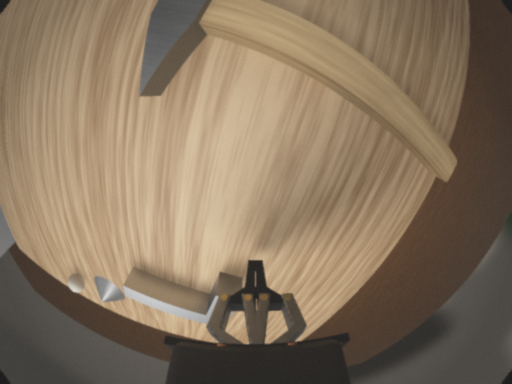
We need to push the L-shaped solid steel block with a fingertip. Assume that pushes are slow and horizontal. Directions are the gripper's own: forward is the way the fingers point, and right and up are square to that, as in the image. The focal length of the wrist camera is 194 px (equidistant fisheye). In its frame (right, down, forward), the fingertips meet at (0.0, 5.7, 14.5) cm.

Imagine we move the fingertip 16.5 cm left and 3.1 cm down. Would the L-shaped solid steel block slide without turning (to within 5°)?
Yes

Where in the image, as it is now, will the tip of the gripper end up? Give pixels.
(107, 271)

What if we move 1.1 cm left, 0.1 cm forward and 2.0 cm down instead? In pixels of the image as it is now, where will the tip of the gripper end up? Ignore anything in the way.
(242, 278)
